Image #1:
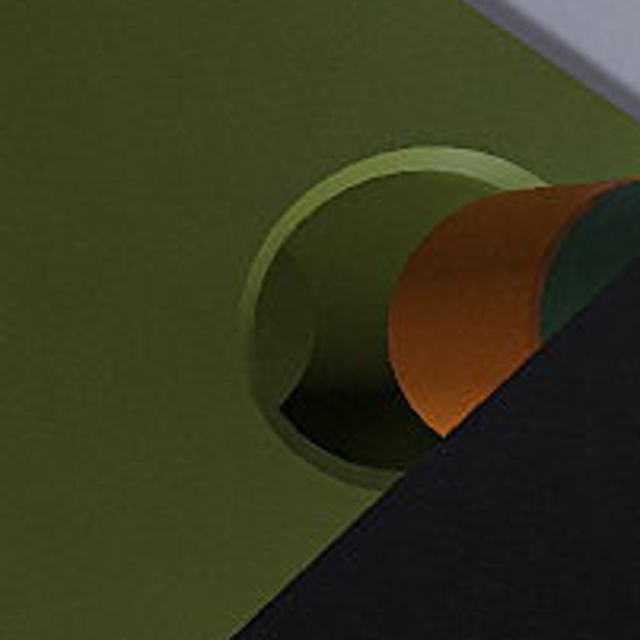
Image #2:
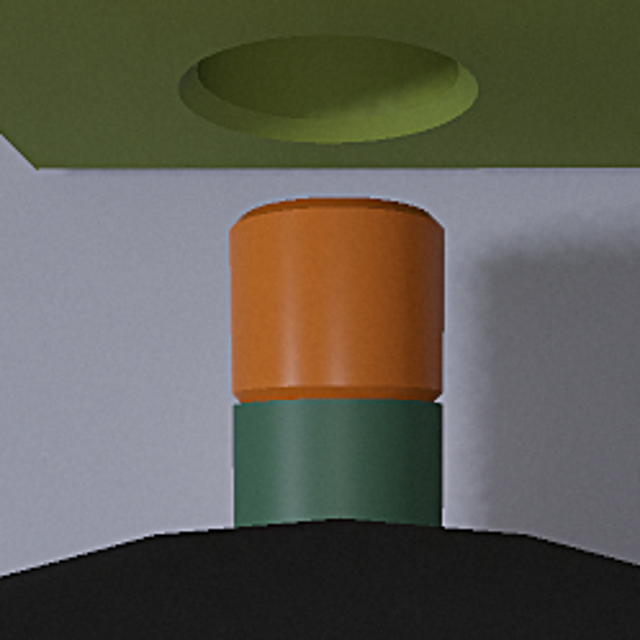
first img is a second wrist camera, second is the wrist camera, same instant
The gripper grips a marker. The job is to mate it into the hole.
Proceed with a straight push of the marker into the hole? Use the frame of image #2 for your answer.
Yes. It's lined up and straight, so guide it straight in.
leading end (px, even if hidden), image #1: [525, 322]
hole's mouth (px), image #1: [446, 318]
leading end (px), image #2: [336, 221]
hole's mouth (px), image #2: [328, 96]
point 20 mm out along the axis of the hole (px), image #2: [329, 346]
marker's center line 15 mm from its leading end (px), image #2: [337, 406]
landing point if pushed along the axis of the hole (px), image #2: [336, 92]
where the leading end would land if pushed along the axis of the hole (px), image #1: [430, 326]
